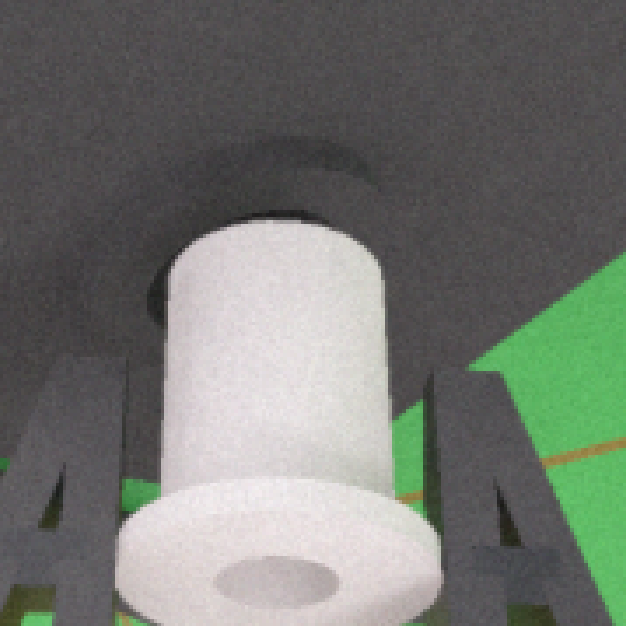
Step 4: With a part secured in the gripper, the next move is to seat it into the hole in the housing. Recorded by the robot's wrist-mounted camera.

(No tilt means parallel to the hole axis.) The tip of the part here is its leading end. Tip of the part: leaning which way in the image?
Right

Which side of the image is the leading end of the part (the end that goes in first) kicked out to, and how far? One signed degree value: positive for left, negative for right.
-20°

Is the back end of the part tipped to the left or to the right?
left

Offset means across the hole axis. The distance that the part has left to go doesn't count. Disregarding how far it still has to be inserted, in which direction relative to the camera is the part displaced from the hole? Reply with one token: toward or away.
toward

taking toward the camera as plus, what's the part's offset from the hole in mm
+8 mm

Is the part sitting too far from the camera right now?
No

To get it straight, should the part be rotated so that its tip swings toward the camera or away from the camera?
Toward the camera

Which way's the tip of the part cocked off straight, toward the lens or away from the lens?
Away

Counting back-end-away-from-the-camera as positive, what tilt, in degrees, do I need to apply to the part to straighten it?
7 degrees
